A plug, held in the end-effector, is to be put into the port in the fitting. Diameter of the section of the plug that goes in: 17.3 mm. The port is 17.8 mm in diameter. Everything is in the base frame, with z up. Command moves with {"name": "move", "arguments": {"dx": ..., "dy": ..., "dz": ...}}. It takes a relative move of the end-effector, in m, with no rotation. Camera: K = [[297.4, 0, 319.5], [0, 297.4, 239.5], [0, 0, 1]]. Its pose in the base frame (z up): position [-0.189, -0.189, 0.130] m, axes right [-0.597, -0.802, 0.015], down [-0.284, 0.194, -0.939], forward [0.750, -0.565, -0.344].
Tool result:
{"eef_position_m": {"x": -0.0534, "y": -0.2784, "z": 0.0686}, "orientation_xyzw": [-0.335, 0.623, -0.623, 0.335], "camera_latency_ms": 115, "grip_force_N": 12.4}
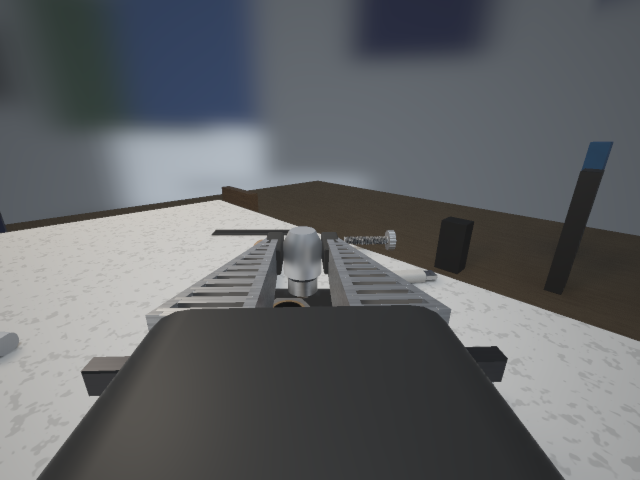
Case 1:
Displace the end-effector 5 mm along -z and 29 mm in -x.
{"name": "move", "arguments": {"dx": -0.0290, "dy": 0.0000, "dz": -0.0050}}
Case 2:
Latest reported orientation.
[-0.335, 0.623, -0.623, 0.335]
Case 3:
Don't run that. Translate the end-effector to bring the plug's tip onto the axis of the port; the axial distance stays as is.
{"name": "move", "arguments": {"dx": 0.0040, "dy": 0.0082, "dz": 0.0000}}
